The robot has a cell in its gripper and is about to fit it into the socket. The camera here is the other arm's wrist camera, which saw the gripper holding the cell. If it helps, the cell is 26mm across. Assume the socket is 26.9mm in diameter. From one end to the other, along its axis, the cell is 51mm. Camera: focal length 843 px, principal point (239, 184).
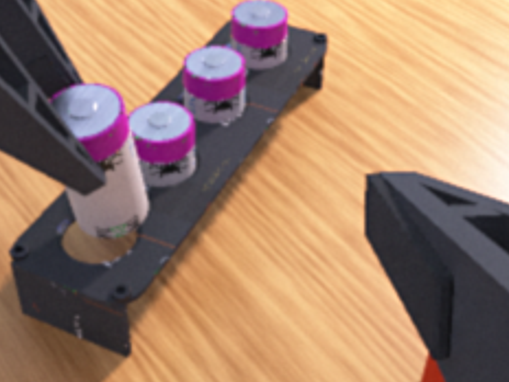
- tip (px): (112, 210)
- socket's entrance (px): (99, 233)
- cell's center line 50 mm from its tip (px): (82, 110)
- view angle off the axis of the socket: 46 deg
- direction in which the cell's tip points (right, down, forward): [0.07, 0.65, 0.76]
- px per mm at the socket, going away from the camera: 1.9
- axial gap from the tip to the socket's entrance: 8.3 mm
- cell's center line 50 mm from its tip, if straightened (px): (98, 96)
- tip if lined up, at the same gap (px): (97, 217)
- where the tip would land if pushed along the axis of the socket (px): (114, 226)

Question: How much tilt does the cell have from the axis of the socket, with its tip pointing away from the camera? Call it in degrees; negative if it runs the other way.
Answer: 7

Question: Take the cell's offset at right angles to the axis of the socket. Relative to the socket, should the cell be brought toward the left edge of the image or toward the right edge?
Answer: It should be brought toward the left edge.

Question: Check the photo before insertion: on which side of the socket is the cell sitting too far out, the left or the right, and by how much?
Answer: The right, 5.7 mm

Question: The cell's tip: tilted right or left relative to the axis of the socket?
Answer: right

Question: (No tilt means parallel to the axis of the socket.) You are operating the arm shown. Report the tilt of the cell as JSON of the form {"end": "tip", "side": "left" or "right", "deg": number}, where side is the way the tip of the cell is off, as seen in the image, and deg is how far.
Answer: {"end": "tip", "side": "right", "deg": 6}

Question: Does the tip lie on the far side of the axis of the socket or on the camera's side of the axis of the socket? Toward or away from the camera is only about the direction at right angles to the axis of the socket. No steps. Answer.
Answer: far side

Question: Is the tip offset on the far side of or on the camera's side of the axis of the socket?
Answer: far side
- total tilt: 9 deg
